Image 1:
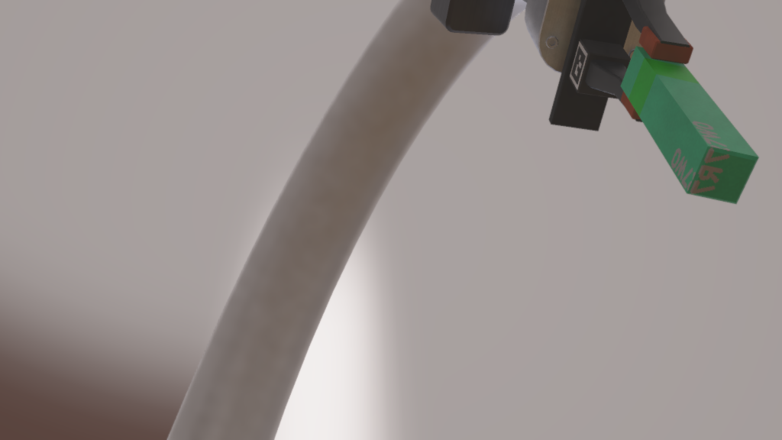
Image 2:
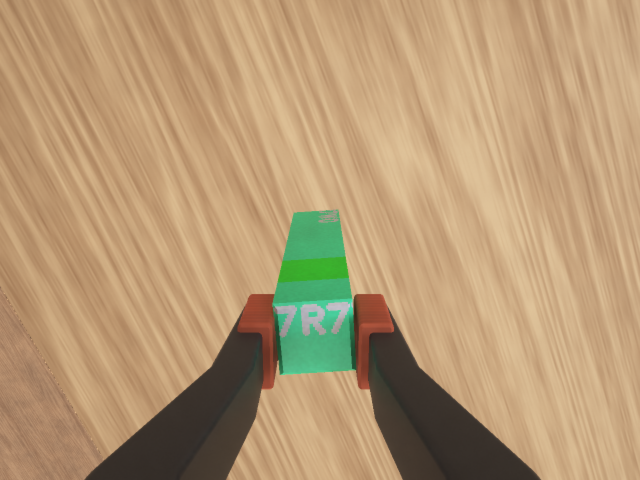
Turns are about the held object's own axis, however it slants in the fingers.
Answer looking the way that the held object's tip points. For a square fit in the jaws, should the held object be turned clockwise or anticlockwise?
clockwise
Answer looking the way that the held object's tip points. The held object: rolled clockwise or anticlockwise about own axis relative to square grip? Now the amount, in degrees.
anticlockwise, 4°
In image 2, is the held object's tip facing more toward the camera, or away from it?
away
